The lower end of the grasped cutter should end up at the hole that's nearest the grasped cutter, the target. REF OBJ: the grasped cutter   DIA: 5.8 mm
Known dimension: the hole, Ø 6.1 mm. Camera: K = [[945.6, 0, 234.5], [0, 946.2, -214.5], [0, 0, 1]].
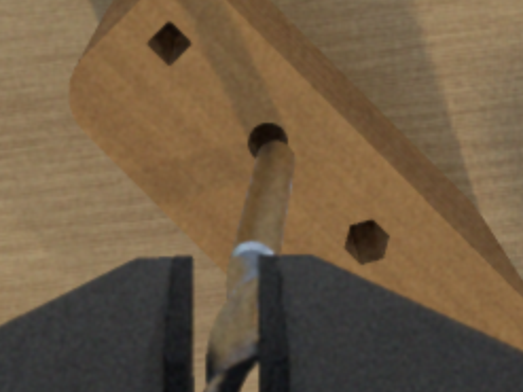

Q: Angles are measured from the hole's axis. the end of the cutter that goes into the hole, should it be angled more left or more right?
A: left
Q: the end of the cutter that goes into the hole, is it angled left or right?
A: right
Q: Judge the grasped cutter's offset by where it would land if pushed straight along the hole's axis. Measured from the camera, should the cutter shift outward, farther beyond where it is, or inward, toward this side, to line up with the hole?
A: Inward
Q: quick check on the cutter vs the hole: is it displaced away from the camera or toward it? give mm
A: away from the camera, 1.8 mm
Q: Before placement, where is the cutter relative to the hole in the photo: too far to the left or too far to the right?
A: It's too far to the right.
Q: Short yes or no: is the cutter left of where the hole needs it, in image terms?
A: No
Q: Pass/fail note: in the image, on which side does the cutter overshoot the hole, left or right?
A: Right
